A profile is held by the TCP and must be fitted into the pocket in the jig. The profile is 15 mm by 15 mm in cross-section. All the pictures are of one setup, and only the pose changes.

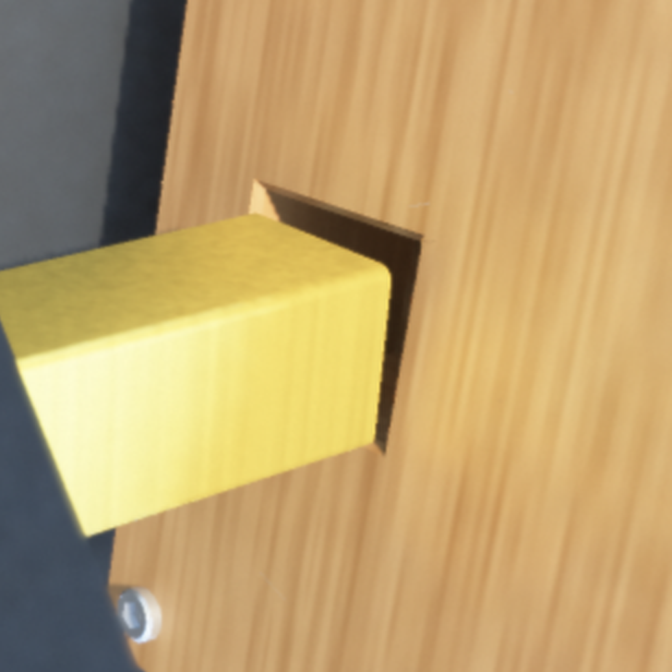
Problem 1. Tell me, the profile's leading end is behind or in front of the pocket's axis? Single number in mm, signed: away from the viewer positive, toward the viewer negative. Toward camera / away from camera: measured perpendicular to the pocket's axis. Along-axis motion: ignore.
-1.8

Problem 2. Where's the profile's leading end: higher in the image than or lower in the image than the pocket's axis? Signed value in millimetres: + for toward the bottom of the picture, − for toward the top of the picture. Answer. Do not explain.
1.0

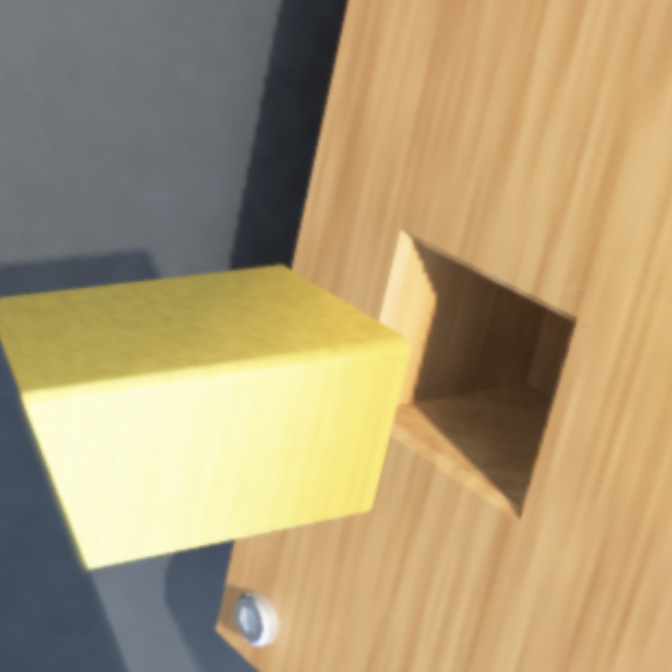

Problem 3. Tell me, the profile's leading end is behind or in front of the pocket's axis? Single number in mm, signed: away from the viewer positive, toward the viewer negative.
0.2

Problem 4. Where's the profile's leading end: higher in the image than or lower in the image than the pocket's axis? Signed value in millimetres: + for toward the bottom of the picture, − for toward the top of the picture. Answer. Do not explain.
-0.6

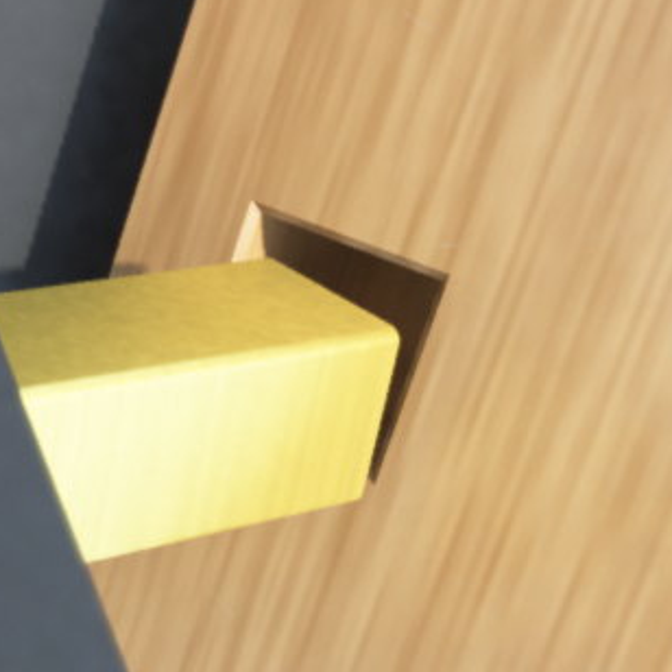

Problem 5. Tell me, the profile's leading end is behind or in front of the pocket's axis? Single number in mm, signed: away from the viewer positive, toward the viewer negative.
-1.7

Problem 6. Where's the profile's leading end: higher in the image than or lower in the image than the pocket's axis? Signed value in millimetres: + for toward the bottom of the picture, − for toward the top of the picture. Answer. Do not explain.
3.1

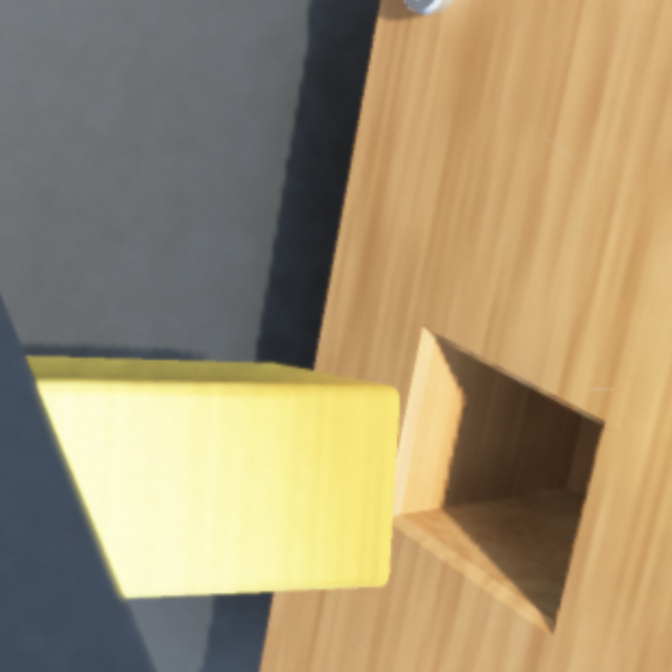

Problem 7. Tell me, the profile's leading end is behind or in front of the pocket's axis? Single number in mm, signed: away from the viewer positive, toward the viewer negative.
3.5

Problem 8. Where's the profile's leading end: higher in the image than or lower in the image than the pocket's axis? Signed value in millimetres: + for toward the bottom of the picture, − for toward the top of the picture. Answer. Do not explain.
-2.3
